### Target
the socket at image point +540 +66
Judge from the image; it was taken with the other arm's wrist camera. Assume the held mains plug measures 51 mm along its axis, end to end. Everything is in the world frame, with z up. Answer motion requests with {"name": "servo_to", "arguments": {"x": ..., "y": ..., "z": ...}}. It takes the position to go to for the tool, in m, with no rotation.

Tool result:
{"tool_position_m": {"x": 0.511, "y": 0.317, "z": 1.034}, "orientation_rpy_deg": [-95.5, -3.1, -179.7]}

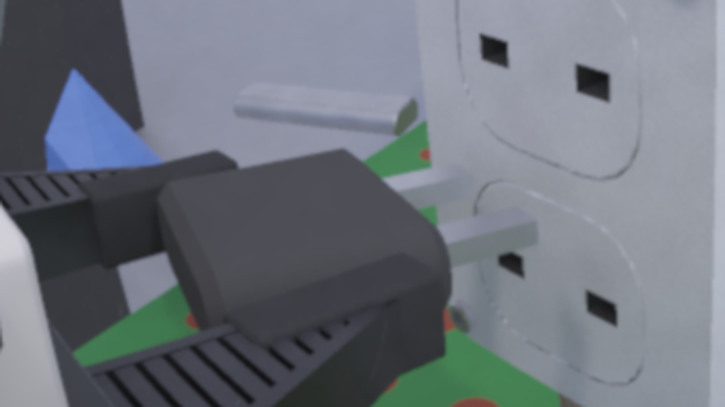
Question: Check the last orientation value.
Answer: [-95.5, -3.1, -179.7]
